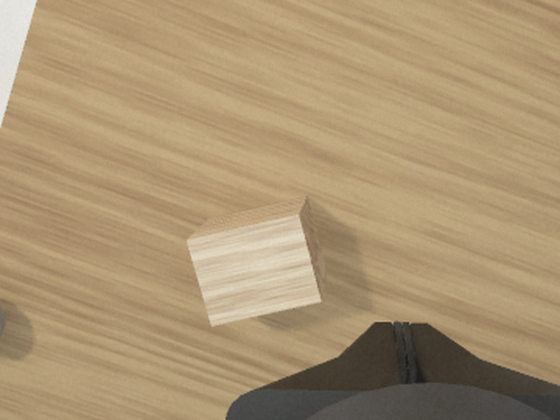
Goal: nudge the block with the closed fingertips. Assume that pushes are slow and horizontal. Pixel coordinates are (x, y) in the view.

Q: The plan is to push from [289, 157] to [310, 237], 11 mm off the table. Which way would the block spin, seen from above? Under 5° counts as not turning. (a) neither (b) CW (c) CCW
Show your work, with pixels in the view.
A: In the view, it goes mostly down.
The center of mass is at [262, 257]. Projected to the push's height, it's at [265, 250].
The push's line passes right of the center of mass.
Pushing down, right of the center of mass, turns it clockwise.
Answer: b
